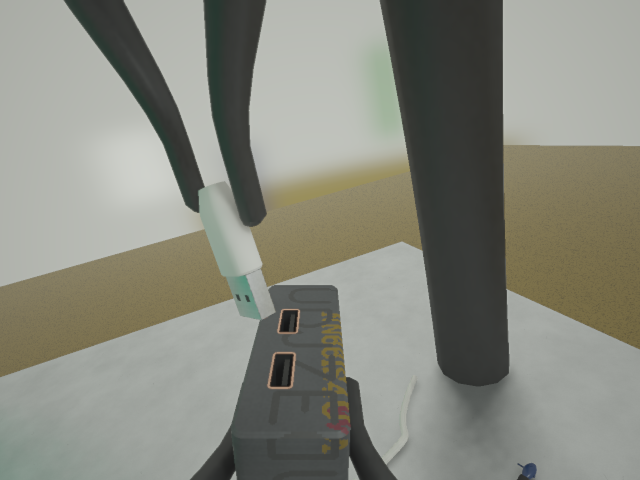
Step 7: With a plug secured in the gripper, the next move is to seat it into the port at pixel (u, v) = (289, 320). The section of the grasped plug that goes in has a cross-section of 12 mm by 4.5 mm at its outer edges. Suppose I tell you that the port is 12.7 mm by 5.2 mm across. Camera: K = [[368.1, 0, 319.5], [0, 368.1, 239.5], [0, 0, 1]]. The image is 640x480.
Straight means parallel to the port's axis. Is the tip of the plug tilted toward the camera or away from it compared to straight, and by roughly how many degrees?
Toward the camera, 14.9°
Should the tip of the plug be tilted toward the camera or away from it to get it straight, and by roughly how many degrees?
Away from the camera, 14.9°
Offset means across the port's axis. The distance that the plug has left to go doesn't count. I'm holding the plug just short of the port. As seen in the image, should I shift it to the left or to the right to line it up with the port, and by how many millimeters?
To the right, 8.8 mm
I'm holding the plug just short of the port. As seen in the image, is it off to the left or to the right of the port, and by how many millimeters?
To the left, 8.8 mm
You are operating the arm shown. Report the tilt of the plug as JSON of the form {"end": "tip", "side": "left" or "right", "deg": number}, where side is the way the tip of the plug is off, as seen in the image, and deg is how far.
{"end": "tip", "side": "right", "deg": 15.7}
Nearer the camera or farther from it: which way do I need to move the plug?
Farther from it.
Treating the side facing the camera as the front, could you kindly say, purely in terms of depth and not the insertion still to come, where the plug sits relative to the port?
In front of it
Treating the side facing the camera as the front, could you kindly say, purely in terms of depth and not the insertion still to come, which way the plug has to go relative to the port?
Toward the back
